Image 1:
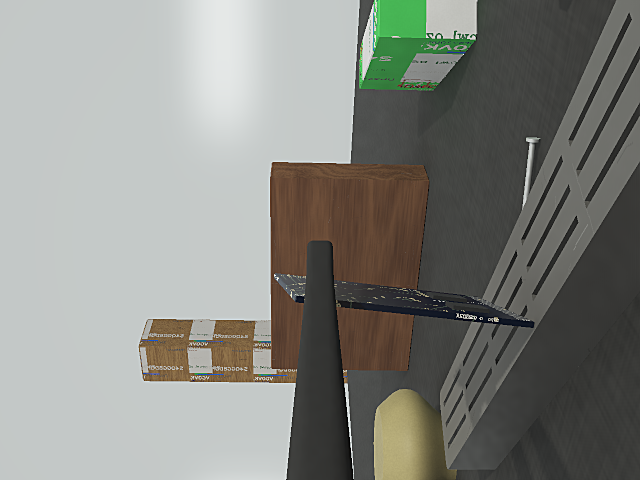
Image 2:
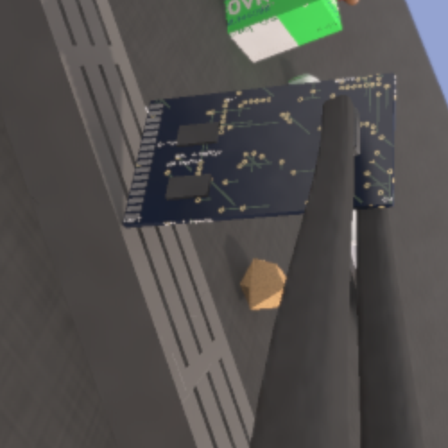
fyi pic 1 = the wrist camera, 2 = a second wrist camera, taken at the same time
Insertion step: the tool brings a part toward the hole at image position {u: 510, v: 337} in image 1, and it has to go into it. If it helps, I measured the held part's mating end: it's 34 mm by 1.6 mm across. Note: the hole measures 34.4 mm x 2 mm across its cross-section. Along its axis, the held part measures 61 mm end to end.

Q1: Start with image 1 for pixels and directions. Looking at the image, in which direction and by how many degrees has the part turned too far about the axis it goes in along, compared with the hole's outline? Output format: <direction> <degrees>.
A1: clockwise 39.5
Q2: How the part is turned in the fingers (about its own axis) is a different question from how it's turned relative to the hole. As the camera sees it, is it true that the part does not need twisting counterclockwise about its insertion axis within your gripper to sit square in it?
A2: Yes
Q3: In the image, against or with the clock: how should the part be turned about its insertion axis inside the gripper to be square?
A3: with the clock
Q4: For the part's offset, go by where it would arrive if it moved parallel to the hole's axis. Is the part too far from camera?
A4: No
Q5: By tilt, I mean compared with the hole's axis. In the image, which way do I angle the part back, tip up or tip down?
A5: Tip up
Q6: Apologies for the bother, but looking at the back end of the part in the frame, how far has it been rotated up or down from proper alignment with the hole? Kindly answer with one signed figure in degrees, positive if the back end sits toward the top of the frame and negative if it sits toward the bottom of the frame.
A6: +4.8°
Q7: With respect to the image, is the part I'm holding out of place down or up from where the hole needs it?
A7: up
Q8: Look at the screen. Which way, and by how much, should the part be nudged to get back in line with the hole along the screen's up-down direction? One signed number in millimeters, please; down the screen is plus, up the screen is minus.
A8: +7 mm
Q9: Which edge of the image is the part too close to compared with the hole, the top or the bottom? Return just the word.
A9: top
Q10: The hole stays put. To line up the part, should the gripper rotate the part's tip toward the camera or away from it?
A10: Rotate the tip 11.9° toward the camera.
